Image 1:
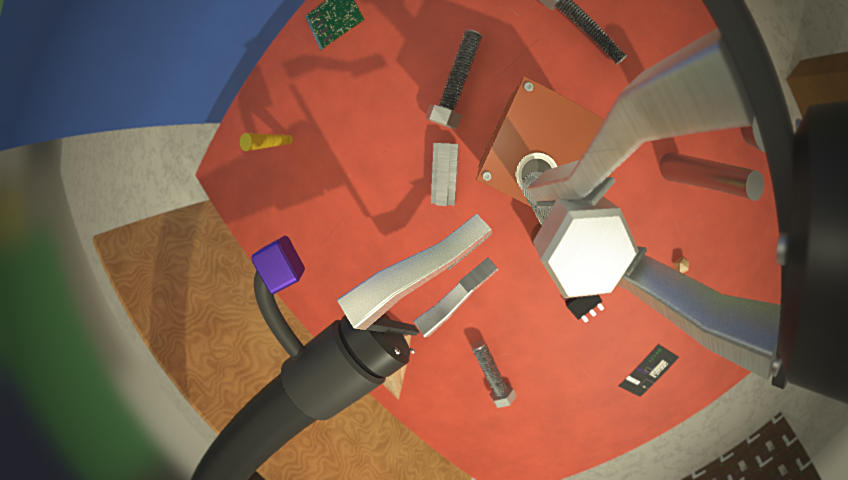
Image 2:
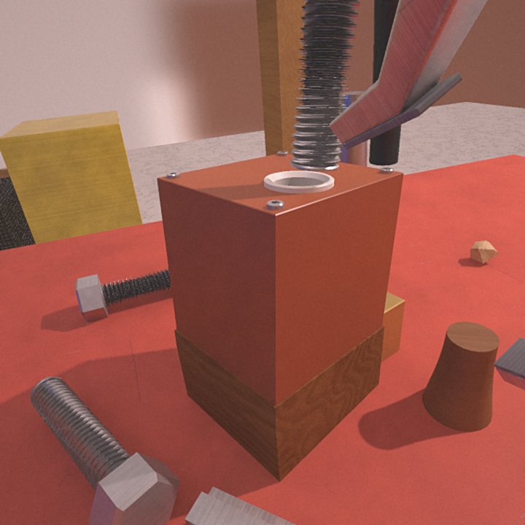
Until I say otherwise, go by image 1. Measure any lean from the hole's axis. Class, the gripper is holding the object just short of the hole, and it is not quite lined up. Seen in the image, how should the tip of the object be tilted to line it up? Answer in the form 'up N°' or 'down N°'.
down 3°

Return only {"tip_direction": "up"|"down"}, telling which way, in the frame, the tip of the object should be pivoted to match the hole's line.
{"tip_direction": "down"}

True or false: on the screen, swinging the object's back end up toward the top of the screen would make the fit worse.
False

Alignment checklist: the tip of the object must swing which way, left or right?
right

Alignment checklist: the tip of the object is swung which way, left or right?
left

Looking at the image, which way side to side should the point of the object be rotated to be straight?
Right

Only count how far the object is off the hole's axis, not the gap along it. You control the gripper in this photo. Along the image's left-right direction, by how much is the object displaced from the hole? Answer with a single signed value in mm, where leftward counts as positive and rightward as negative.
+1 mm

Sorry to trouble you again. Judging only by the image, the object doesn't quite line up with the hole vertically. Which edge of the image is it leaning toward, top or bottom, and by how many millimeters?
Bottom, 7 mm

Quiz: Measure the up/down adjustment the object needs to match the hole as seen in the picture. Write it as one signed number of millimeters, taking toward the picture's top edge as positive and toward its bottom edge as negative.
+7 mm

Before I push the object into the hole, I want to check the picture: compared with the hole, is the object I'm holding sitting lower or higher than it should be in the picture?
lower
